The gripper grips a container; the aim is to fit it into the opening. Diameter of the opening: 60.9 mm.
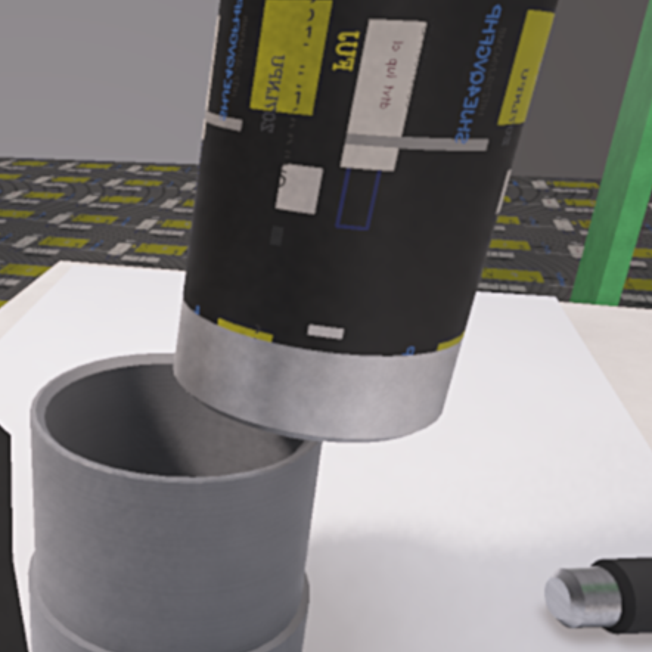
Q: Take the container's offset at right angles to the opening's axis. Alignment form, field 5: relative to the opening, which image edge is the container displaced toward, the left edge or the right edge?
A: Right edge

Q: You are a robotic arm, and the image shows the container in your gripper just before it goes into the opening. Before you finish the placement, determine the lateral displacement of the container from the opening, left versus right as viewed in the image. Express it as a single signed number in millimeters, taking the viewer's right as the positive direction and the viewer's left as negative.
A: +28 mm

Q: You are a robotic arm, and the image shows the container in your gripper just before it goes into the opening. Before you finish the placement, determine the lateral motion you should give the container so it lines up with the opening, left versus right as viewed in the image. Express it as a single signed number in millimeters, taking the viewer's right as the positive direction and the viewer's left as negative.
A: -28 mm

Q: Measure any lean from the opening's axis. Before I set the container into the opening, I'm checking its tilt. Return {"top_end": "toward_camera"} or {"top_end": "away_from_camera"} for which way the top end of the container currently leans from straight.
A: {"top_end": "away_from_camera"}

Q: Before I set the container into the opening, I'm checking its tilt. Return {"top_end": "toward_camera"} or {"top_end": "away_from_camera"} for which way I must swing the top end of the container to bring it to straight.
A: {"top_end": "toward_camera"}

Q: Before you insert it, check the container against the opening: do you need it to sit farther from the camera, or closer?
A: Farther

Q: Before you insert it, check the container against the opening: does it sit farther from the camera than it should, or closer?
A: Closer

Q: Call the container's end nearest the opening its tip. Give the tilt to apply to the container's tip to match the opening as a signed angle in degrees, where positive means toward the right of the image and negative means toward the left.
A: +4°

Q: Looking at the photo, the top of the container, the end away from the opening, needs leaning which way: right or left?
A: left
